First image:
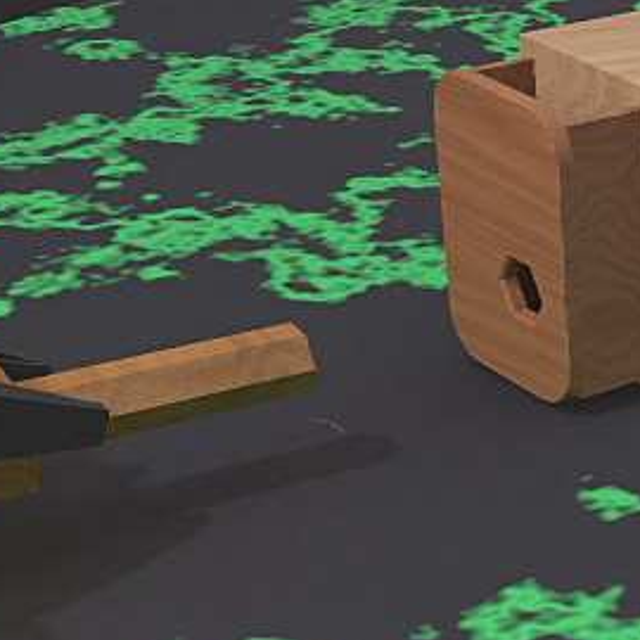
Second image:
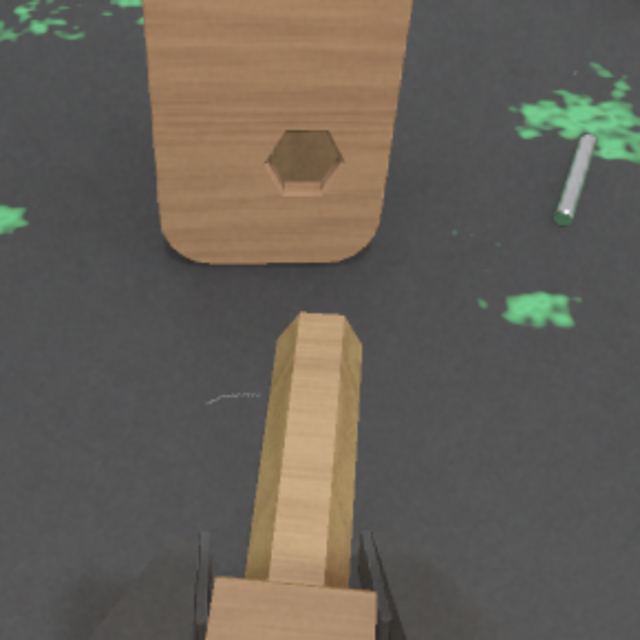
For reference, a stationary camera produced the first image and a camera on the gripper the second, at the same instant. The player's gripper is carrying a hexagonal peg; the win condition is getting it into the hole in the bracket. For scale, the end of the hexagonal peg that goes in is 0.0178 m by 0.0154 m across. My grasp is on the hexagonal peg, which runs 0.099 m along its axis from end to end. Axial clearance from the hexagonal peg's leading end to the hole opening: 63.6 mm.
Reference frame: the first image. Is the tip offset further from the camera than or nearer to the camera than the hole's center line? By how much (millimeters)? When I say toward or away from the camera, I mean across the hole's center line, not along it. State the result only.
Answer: 0.4 mm further

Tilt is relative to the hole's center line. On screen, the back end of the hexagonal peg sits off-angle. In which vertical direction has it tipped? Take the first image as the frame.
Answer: Up

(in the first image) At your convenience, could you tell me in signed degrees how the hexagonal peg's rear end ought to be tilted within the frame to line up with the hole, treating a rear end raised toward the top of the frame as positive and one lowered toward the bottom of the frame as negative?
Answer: -3°

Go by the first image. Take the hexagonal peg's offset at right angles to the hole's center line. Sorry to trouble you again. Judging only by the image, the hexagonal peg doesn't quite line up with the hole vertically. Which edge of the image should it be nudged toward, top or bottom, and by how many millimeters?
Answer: Top, 0.9 mm

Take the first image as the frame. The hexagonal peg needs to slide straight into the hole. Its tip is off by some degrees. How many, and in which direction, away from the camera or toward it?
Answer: 7 degrees, toward the camera.

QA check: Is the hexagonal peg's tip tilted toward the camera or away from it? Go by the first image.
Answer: The tip is tilted 7° toward the camera.

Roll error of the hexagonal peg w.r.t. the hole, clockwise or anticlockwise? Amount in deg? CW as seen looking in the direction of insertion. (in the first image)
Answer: 1 deg anticlockwise

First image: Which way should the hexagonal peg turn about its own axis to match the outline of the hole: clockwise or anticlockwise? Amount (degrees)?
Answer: 1 deg clockwise
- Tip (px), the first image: [304, 356]
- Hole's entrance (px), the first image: [520, 291]
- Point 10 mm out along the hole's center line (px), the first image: [488, 300]
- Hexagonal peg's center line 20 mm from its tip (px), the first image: [224, 374]
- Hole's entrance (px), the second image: [304, 164]
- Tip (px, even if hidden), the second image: [319, 340]
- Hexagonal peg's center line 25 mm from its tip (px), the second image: [311, 428]
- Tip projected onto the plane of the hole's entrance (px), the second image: [304, 168]
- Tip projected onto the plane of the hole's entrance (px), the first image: [520, 294]
